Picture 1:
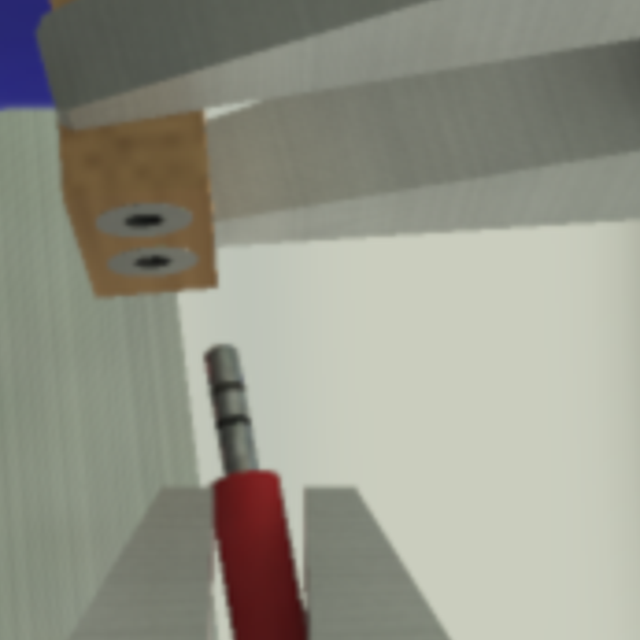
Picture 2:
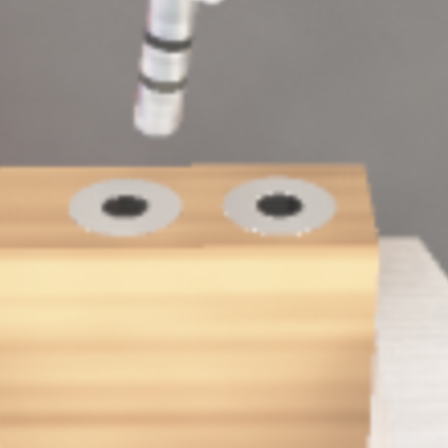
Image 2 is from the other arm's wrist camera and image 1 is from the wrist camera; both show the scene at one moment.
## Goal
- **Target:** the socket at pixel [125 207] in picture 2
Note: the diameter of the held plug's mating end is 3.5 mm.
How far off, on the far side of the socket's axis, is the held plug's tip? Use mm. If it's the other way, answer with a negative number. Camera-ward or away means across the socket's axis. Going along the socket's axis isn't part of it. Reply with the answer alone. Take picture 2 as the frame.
-6.1
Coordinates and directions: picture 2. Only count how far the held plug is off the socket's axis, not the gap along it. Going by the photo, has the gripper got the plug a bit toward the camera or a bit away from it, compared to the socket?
A bit toward the camera, 6.1 mm.
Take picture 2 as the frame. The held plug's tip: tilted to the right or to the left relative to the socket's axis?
left
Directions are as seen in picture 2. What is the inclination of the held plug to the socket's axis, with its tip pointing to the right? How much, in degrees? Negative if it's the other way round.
-7
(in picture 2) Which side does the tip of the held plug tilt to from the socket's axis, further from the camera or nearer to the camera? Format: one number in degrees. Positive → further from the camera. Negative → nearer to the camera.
5
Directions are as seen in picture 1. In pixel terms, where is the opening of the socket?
[152, 261]
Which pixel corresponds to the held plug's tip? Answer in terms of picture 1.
[220, 348]
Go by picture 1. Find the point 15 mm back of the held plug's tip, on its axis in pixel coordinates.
[245, 492]
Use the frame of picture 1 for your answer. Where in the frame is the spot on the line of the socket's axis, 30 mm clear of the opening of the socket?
[173, 557]
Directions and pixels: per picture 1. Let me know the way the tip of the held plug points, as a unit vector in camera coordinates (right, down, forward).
[-0.17, -0.91, 0.37]
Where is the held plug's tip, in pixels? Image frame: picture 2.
[155, 128]
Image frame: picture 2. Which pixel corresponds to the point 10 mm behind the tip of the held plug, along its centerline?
[172, 12]
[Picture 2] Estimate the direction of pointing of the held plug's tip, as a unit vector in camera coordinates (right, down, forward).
[-0.12, 0.83, 0.55]
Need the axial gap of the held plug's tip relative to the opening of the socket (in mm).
10.4
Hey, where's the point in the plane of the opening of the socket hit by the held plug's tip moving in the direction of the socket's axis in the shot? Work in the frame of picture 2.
[157, 245]
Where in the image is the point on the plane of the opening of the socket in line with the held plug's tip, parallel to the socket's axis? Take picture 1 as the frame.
[212, 248]
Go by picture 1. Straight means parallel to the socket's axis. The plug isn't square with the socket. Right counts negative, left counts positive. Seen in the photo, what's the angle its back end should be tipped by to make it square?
5°
